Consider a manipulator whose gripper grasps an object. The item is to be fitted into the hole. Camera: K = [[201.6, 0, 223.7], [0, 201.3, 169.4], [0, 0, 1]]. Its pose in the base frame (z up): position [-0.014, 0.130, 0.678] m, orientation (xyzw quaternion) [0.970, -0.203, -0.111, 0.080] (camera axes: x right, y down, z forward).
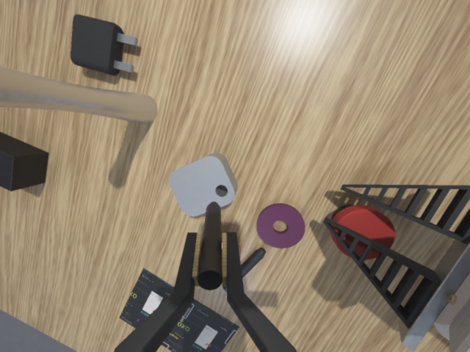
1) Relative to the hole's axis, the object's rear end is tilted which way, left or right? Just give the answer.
right

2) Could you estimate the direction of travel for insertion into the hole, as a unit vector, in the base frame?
[0.00, 0.00, -1.00]

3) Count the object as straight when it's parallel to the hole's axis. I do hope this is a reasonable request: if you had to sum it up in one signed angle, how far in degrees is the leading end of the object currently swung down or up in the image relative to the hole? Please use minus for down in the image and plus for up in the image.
+5.3°

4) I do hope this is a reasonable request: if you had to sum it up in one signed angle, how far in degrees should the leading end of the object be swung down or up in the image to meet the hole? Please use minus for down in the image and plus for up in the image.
-5.3°

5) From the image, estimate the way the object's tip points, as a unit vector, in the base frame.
[-0.15, 0.17, -0.97]

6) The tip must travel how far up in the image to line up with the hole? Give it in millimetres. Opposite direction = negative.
-2

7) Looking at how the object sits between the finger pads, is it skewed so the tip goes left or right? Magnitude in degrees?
2.3 degrees left

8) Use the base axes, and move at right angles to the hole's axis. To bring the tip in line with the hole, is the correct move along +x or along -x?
-x

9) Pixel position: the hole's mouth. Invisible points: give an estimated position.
(221, 190)

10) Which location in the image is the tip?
(213, 205)

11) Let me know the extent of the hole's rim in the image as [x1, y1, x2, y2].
[215, 184, 227, 196]

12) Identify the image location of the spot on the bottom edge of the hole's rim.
(221, 196)

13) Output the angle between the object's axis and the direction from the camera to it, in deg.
27.1

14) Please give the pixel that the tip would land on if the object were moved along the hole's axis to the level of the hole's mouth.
(224, 188)
